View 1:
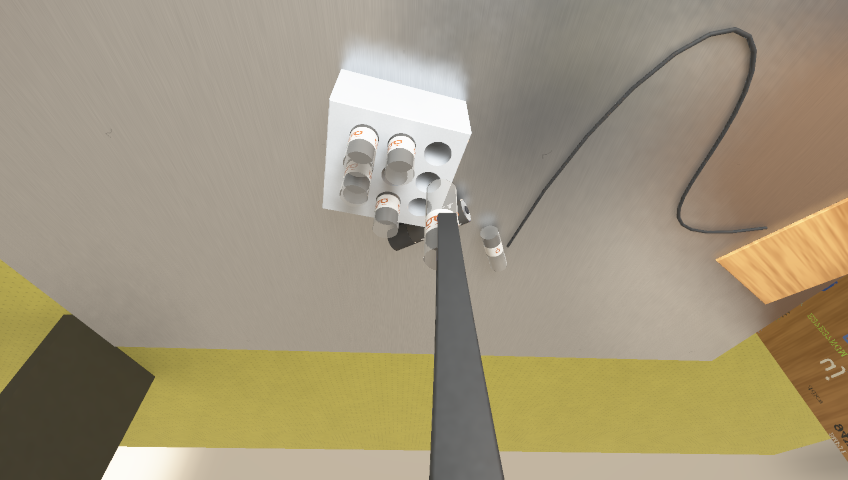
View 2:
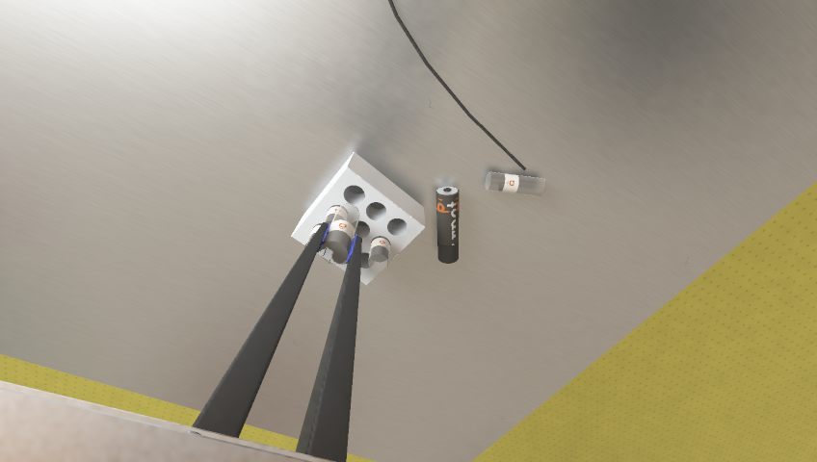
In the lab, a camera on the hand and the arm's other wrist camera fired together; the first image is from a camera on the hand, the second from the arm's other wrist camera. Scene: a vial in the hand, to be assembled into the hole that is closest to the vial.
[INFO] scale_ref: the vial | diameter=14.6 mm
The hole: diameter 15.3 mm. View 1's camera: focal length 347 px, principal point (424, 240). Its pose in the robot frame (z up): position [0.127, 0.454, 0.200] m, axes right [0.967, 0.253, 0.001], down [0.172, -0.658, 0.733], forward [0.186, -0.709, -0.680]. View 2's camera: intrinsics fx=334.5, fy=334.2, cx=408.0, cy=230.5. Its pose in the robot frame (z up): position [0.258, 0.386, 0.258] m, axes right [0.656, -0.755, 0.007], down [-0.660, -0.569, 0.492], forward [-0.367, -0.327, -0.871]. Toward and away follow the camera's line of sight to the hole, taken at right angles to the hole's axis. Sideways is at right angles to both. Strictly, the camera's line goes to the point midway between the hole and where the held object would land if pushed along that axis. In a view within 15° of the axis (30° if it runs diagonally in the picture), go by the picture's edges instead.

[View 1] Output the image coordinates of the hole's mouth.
(437, 154)
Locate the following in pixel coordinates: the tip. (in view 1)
(441, 190)
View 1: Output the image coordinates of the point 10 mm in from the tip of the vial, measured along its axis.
(441, 203)
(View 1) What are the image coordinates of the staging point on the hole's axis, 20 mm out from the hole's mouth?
(438, 176)
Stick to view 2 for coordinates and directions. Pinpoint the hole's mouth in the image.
(354, 195)
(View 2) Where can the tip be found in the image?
(348, 213)
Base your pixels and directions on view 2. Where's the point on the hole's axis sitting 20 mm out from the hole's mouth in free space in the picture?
(350, 207)
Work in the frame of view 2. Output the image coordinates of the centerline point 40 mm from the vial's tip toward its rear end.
(335, 248)
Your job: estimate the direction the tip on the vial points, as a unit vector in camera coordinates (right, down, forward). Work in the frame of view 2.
[0.02, -0.51, 0.86]
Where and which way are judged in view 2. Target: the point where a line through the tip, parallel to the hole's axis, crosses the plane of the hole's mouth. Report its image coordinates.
(355, 194)
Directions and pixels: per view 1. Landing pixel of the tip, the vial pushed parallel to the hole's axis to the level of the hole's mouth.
(439, 154)
